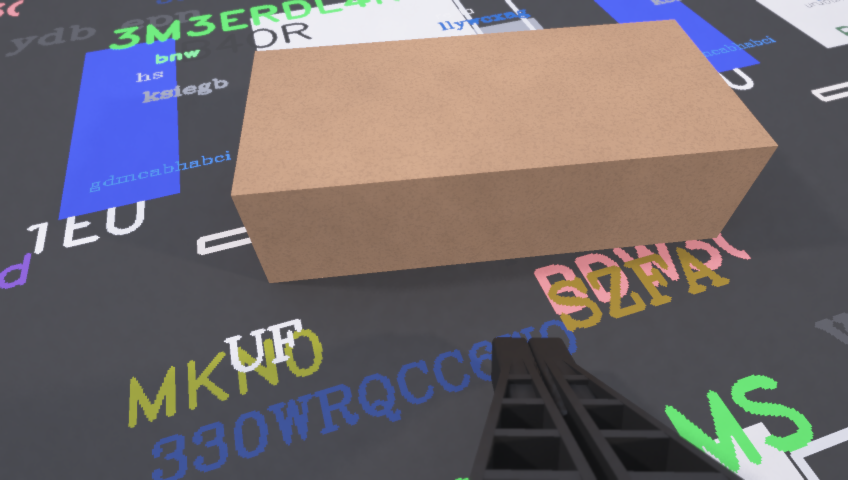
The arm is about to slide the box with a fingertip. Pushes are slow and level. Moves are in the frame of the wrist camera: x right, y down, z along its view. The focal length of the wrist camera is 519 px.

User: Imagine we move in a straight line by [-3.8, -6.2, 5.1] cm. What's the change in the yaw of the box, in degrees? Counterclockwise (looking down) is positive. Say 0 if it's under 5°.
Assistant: -32

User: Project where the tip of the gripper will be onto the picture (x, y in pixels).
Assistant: [391, 150]
